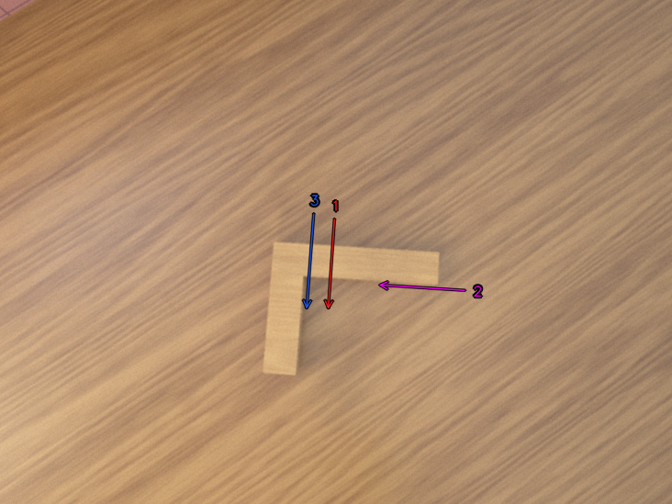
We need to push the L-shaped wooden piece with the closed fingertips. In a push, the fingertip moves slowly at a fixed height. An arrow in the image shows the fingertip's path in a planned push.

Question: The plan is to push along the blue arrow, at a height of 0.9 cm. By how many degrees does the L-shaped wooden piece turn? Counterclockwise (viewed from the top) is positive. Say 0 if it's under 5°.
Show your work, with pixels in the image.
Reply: The push goes from (313, 213) to (306, 307).
In the image, it goes mostly down.
The center of mass is at (329, 285).
The push's line passes left of the center of mass.
Pushing down, left of the center of mass, turns it counterclockwise.
Answer: 32
